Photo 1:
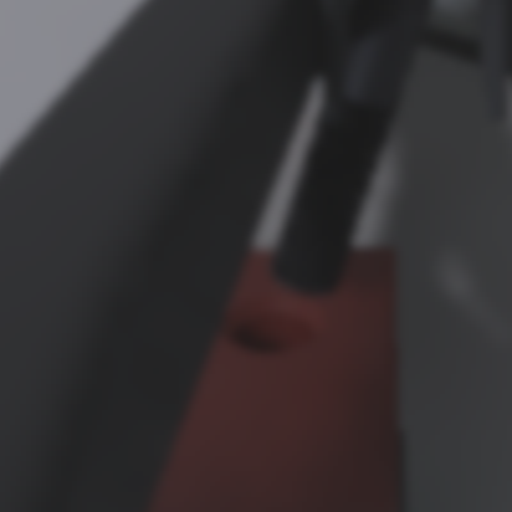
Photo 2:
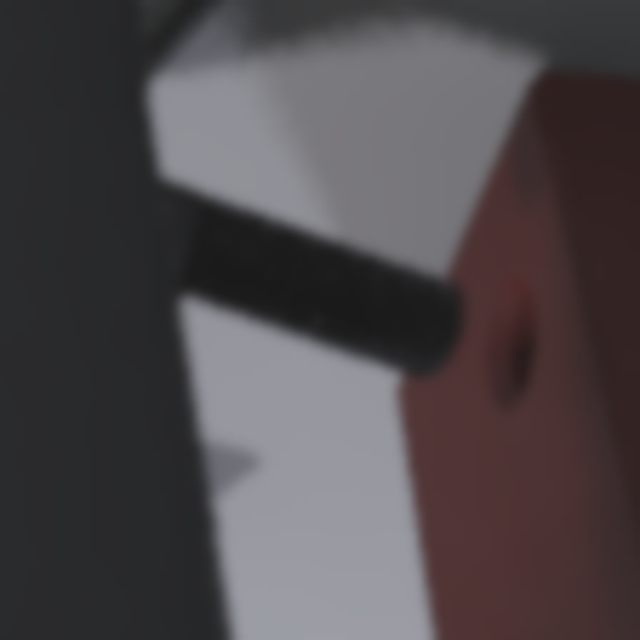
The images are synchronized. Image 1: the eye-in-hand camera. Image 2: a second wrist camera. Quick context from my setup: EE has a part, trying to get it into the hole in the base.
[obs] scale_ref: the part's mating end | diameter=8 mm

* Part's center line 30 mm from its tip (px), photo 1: (388,14)

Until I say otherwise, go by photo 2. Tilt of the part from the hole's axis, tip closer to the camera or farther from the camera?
Farther

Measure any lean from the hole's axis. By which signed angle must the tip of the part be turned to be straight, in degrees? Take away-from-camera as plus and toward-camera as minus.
-12°
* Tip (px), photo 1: (303,277)

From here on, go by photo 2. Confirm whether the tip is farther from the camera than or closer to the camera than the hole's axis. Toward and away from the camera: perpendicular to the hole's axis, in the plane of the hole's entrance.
Closer

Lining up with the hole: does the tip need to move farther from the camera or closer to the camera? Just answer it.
Farther
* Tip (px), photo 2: (438,332)
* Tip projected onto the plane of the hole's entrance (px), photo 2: (531,339)
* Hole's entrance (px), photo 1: (272,323)

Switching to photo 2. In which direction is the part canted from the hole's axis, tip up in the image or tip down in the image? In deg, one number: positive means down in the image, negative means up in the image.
14

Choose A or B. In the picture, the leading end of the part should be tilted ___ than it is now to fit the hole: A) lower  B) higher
B
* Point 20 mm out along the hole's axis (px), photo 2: (250,319)
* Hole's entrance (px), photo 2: (511,340)
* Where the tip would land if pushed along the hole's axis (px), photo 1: (304,337)
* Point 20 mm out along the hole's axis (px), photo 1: (266,152)
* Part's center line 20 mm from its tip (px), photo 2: (195,245)
